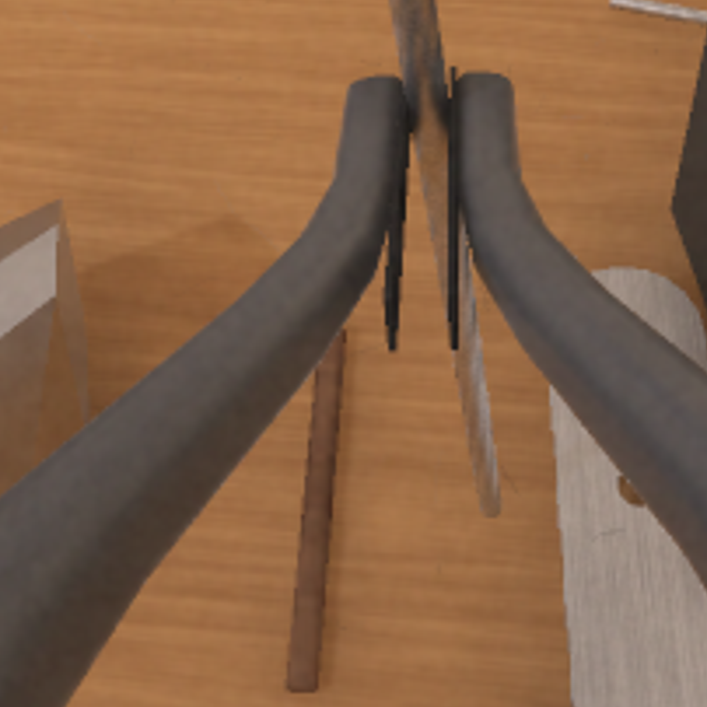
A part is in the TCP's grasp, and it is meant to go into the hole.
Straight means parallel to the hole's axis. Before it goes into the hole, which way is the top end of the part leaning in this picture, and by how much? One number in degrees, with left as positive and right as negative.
2°
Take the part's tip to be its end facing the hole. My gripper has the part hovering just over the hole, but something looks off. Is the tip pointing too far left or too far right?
Too far right.
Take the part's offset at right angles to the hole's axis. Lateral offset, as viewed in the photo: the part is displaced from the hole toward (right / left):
Left
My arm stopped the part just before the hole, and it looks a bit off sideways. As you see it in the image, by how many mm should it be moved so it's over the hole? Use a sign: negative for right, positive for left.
-25 mm
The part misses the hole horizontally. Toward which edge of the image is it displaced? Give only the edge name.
left
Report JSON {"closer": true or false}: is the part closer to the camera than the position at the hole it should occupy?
{"closer": true}
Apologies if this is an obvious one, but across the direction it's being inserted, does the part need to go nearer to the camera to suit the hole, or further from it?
further
